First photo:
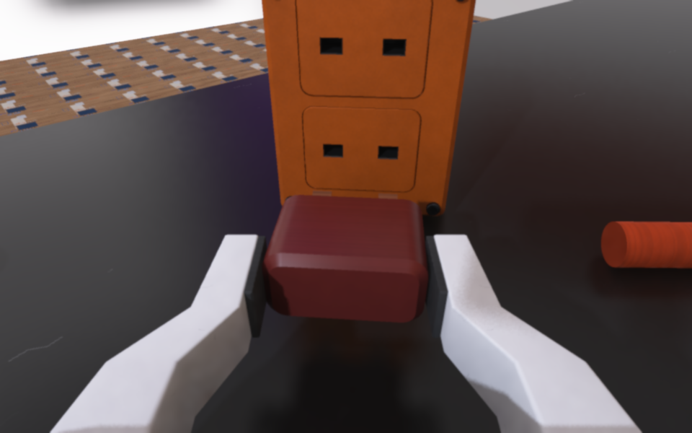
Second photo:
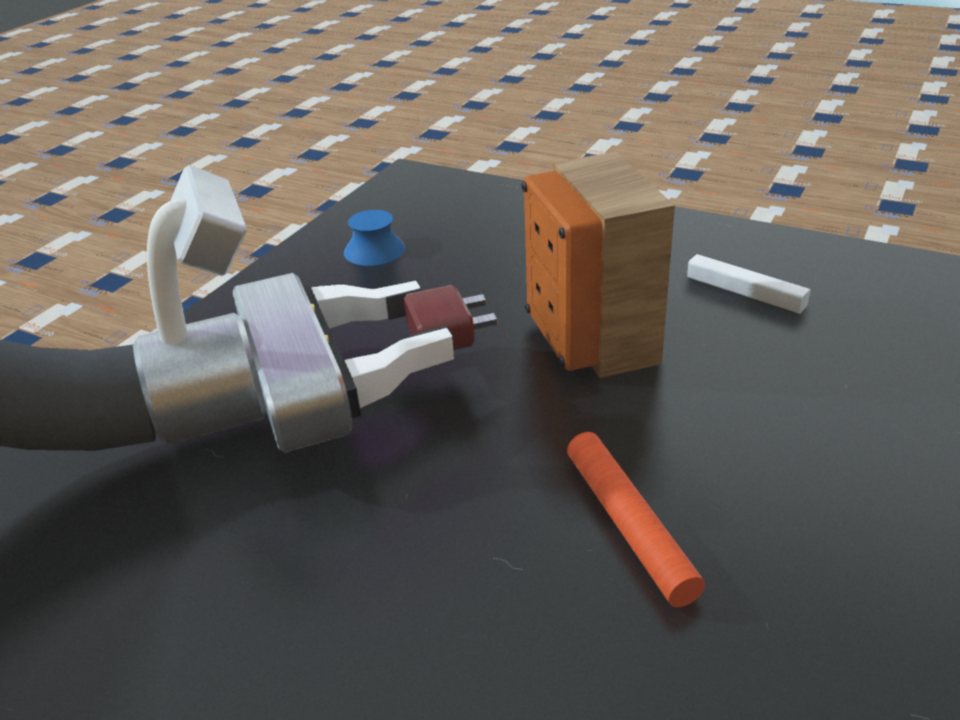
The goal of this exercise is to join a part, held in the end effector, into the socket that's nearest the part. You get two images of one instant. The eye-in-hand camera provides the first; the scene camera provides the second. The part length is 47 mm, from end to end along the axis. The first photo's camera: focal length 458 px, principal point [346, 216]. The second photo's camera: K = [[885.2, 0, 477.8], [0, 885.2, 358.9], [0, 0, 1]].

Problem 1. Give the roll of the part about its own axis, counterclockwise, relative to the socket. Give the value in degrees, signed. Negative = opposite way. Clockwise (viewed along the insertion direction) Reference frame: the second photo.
0.0
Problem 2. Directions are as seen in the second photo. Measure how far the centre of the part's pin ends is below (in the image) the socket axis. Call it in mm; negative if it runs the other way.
0
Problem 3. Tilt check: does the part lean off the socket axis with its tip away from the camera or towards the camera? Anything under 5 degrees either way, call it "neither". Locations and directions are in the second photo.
neither
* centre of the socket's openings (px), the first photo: [360, 151]
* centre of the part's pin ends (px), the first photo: [355, 196]
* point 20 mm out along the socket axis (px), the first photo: [357, 176]
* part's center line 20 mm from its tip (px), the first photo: [350, 231]
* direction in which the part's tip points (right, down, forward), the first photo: [0.08, -0.57, 0.82]
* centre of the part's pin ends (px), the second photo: [490, 309]
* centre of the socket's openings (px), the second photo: [544, 297]
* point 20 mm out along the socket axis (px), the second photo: [512, 304]
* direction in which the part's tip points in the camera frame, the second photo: [0.96, -0.21, 0.20]
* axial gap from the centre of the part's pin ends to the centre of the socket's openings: 34 mm
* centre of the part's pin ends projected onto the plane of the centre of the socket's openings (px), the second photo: [544, 297]
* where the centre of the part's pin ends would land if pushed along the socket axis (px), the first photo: [360, 151]
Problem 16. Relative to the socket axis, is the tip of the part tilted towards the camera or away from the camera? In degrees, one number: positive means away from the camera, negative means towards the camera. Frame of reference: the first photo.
0.0
